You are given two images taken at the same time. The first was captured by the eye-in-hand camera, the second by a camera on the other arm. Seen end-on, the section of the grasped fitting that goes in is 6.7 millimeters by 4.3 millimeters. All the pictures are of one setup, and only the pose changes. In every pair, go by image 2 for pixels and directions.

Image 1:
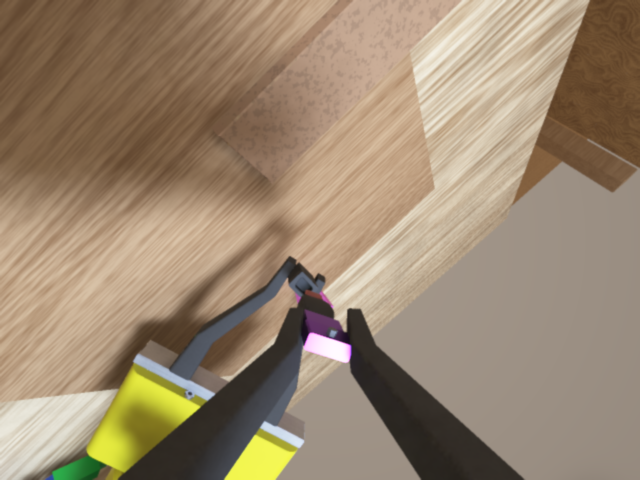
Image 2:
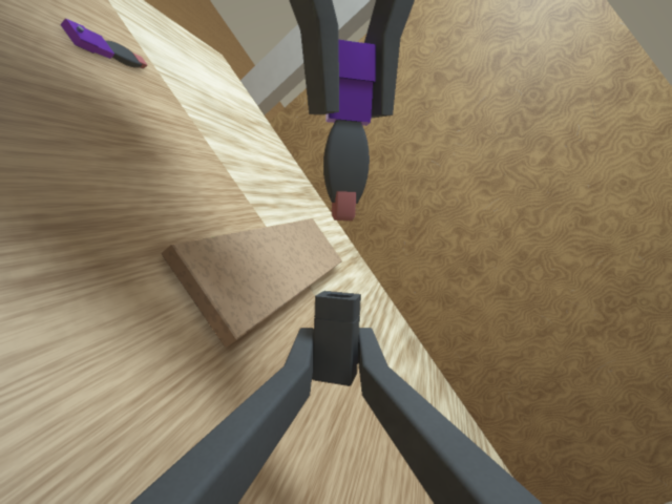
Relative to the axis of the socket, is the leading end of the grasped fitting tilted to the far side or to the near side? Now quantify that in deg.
0 degrees
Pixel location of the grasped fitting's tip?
(343, 220)
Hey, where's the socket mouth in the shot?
(338, 295)
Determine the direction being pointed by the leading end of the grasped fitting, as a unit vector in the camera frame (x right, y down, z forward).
[-0.04, 1.00, 0.09]

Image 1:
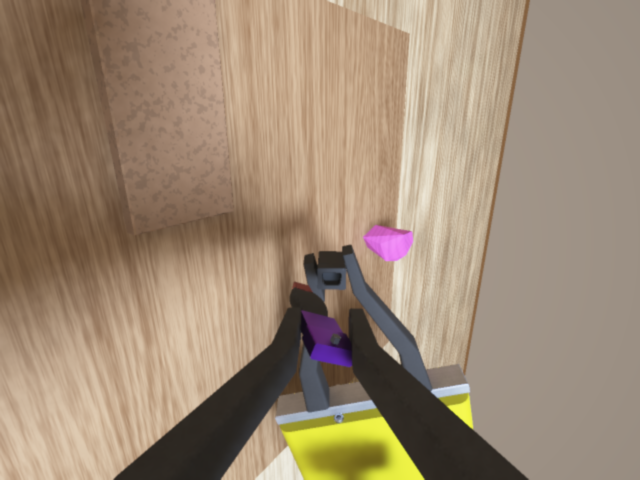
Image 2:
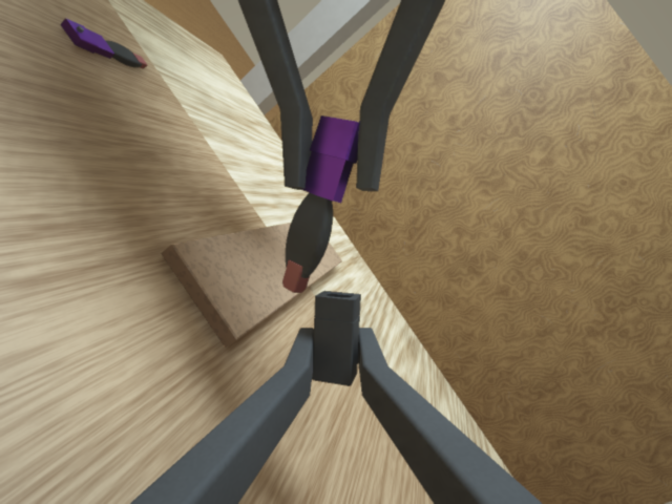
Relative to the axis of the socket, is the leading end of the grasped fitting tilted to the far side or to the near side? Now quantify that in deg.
6 degrees to the far side
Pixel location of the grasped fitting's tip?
(292, 289)
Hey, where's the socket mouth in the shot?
(338, 295)
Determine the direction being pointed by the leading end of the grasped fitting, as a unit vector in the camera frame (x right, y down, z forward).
[-0.30, 0.94, 0.16]

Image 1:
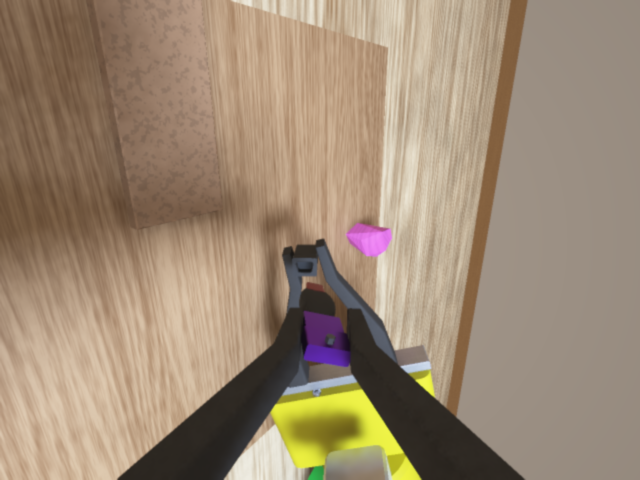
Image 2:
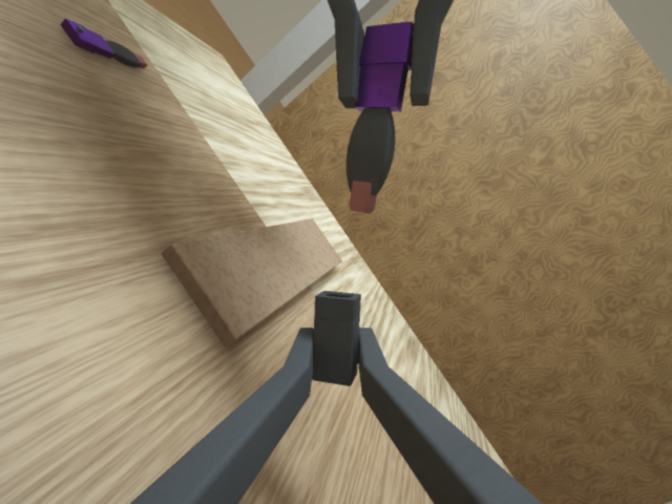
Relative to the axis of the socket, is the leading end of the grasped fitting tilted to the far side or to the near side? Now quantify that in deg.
2 degrees to the far side
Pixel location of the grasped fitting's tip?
(359, 212)
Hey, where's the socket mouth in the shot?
(338, 295)
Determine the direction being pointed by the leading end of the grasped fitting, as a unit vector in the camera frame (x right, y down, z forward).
[-0.16, 0.98, 0.12]

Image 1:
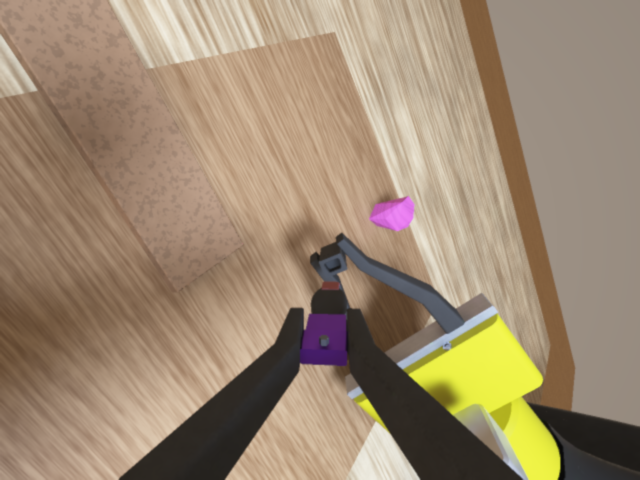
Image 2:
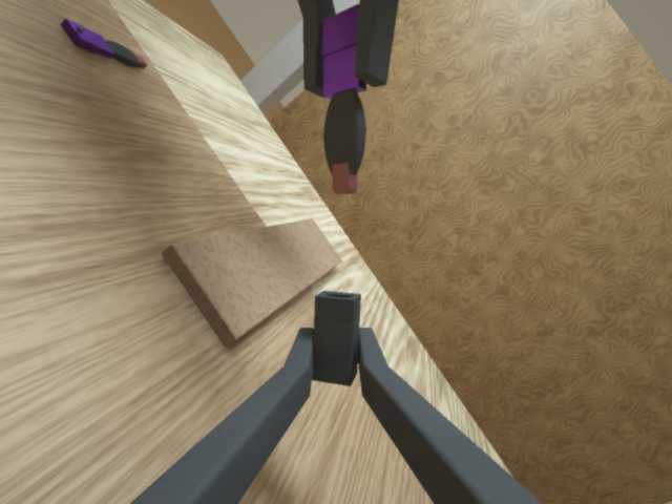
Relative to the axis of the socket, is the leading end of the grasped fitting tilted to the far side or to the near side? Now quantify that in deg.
1 degree to the near side
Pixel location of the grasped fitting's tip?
(344, 193)
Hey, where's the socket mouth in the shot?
(338, 295)
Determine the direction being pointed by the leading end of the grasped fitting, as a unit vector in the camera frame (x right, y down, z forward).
[0.00, 1.00, 0.07]

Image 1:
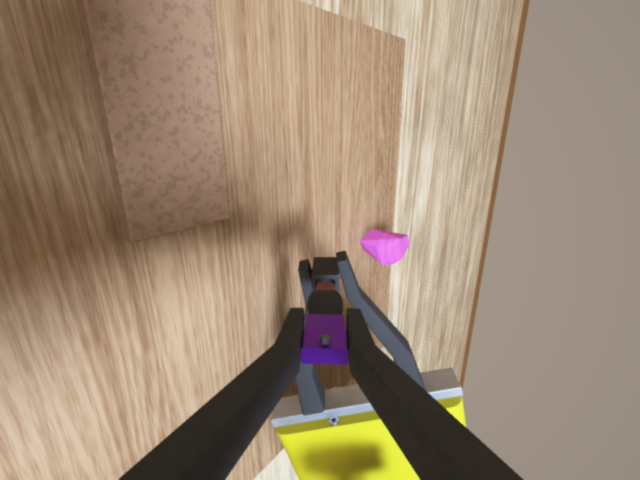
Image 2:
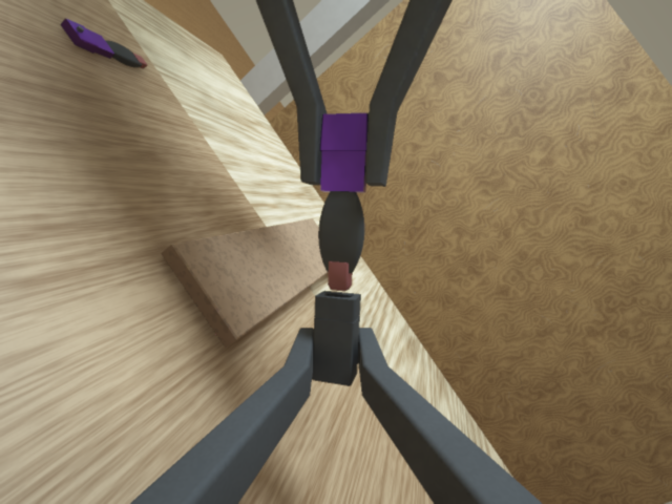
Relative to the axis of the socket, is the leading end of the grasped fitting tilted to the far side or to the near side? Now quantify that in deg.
0 degrees
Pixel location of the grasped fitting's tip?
(338, 289)
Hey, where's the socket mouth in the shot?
(338, 295)
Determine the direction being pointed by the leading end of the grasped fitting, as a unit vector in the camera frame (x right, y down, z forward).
[-0.04, 1.00, 0.09]
